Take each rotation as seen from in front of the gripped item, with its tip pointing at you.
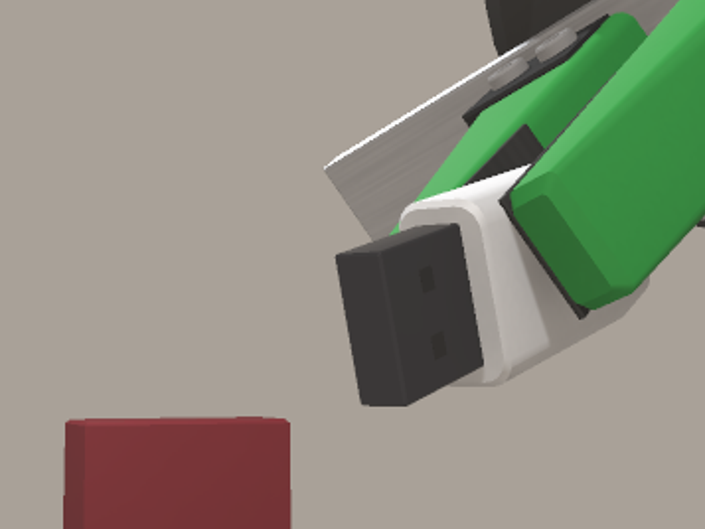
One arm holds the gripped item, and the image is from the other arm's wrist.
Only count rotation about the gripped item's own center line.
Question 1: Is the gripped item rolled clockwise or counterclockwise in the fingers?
clockwise

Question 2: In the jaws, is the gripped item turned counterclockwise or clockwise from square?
clockwise
